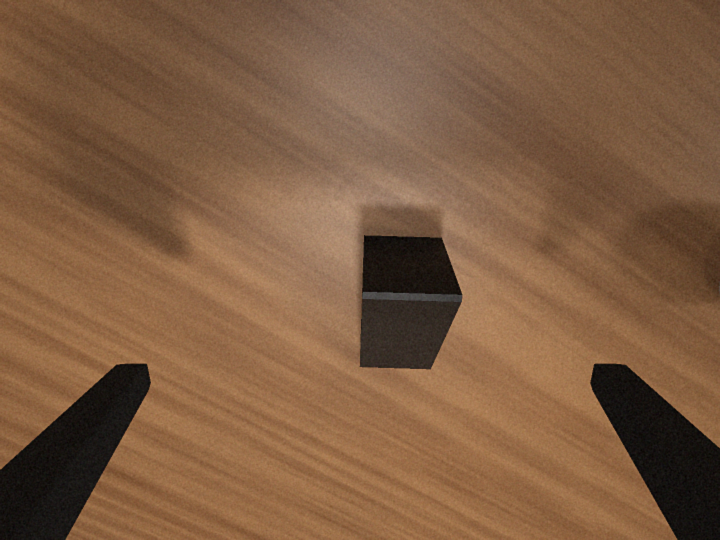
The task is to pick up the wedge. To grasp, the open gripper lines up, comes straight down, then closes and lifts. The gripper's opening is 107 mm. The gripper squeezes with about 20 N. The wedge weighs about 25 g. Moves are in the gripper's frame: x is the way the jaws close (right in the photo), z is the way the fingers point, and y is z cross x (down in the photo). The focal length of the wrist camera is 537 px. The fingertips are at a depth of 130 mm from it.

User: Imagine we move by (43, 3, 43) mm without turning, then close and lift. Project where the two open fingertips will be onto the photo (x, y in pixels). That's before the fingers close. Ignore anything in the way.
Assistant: (336, 302) and (675, 302)

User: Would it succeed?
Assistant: Yes.

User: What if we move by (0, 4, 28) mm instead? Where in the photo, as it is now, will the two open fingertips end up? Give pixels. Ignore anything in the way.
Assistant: (186, 330) and (553, 329)
